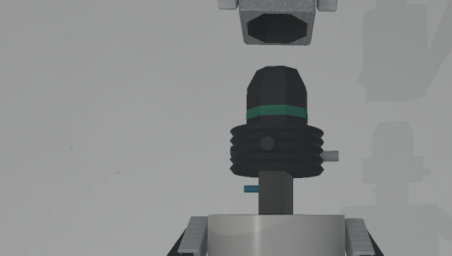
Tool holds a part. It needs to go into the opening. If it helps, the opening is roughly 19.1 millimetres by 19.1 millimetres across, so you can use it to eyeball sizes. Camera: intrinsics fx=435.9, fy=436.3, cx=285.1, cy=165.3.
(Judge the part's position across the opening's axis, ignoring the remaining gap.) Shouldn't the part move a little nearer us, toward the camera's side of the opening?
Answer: Yes

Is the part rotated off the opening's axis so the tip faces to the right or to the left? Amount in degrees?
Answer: 1 degree left

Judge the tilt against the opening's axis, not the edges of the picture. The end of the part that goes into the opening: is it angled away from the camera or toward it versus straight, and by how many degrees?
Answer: Toward the camera, 4°

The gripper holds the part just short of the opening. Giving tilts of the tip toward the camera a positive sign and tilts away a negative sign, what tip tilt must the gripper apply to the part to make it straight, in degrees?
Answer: -4°

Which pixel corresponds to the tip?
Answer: (277, 72)

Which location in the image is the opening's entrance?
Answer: (277, 29)

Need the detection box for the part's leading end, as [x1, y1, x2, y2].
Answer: [257, 65, 298, 78]

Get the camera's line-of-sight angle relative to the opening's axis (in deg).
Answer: 62

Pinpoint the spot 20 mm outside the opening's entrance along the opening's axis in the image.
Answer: (276, 89)

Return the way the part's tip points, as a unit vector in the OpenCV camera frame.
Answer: [0.00, -0.99, 0.11]

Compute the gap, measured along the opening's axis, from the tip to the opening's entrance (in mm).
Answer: 12.7

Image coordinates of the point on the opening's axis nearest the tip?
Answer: (276, 67)

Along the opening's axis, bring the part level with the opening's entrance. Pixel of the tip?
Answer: (278, 36)

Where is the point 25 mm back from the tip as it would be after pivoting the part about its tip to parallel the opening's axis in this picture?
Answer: (276, 148)
